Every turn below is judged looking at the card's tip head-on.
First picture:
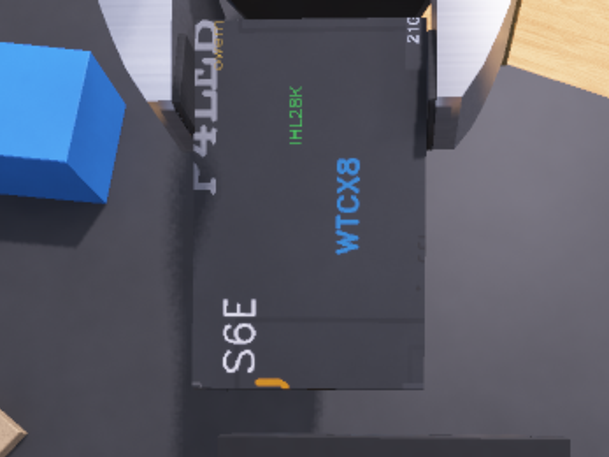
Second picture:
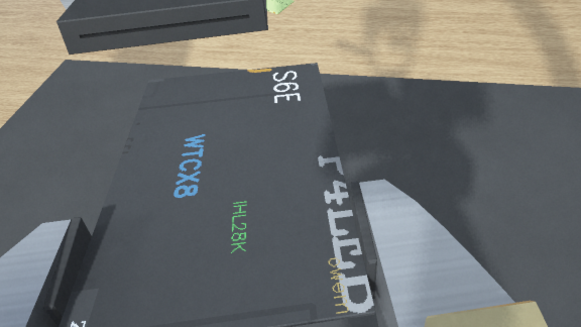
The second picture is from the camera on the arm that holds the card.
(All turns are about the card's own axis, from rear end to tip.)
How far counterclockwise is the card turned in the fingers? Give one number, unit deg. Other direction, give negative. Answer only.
0
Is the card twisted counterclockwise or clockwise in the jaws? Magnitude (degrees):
0°
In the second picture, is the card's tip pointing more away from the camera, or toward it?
Away
